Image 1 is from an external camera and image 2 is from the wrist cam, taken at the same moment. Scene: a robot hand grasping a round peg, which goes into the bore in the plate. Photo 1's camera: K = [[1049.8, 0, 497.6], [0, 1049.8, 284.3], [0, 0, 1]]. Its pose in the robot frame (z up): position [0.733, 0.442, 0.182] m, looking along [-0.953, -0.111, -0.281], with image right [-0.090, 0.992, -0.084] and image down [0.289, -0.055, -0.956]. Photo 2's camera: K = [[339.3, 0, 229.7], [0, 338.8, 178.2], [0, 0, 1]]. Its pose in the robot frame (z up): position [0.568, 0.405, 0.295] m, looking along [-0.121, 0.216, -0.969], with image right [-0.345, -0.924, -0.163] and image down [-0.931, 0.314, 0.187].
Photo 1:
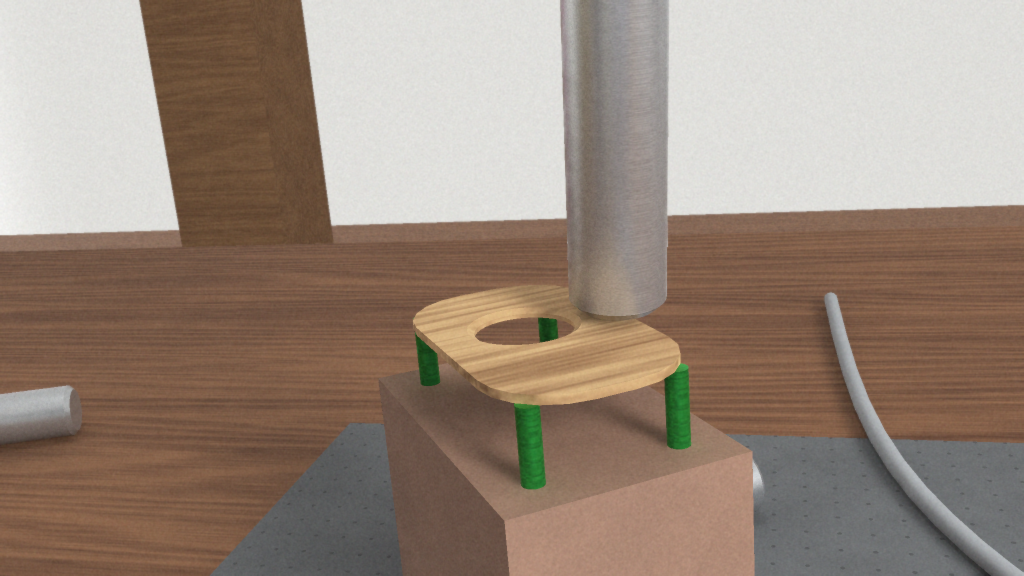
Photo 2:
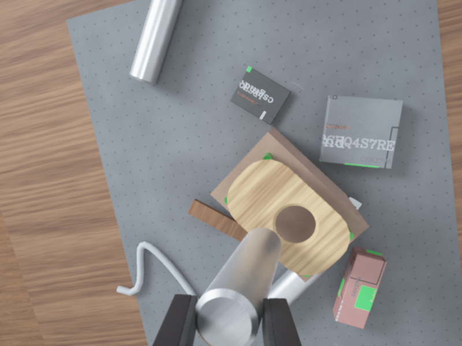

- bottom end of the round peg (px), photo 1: [617, 303]
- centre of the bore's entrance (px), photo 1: [524, 325]
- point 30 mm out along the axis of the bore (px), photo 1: [513, 197]
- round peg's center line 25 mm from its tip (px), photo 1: [616, 200]
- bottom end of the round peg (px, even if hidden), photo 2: [262, 245]
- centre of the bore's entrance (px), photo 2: [295, 225]
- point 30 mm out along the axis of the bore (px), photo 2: [296, 244]
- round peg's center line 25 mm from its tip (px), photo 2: [255, 259]
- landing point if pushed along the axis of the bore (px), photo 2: [263, 243]
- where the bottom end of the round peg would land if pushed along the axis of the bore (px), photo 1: [618, 313]
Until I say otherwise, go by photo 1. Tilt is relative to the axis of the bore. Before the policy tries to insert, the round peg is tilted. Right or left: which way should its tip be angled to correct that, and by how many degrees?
Right, 2 degrees
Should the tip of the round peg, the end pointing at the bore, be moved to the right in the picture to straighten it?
Yes
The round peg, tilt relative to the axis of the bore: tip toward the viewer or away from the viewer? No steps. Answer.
away
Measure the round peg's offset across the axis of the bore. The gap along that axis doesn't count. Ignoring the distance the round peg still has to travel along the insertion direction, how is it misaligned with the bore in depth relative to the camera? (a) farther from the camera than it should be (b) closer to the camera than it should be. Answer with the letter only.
a
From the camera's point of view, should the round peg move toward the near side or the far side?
Toward the near side.
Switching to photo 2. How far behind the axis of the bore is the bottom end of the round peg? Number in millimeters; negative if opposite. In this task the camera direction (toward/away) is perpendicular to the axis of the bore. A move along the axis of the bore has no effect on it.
13
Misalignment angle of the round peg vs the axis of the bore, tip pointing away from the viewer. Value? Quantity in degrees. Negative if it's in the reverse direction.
5
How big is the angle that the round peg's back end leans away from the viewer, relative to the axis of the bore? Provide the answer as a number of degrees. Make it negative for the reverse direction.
-5
